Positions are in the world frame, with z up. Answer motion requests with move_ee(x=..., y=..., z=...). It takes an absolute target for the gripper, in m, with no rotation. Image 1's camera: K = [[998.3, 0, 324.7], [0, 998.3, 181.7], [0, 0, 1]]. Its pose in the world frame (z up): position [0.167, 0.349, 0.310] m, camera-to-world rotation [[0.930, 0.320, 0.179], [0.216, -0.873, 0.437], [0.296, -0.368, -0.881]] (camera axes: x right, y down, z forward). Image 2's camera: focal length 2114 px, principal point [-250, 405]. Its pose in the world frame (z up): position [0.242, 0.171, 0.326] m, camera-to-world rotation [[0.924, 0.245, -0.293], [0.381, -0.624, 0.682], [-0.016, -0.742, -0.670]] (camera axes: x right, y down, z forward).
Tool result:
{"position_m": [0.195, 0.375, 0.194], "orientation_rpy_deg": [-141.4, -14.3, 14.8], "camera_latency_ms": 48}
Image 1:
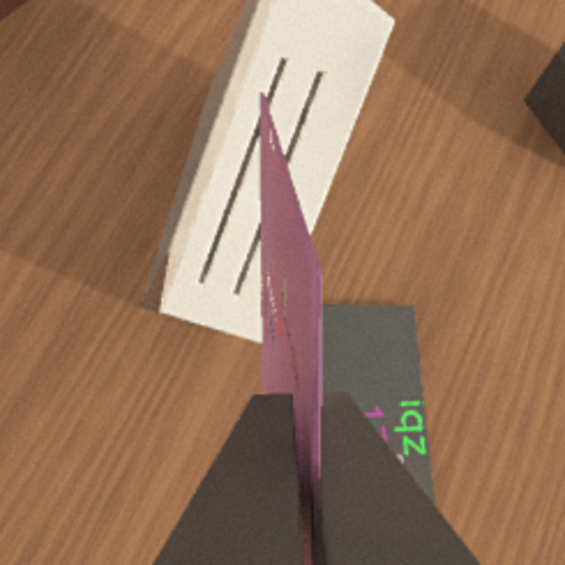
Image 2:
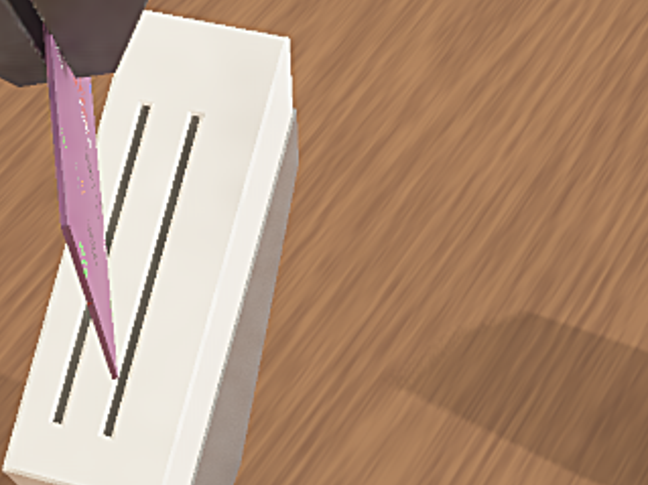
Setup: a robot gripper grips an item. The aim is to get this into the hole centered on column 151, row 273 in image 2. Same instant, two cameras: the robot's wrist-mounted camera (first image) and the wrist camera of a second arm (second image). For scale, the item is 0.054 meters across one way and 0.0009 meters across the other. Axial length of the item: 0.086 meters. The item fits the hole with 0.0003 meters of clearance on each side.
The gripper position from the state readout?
[0.195, 0.375, 0.194]
